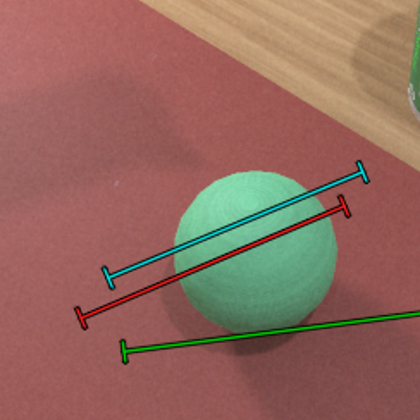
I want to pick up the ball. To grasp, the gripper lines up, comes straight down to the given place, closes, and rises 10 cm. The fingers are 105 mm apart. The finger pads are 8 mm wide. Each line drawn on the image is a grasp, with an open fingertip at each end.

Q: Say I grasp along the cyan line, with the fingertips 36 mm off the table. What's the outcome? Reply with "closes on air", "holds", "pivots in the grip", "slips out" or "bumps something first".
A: holds
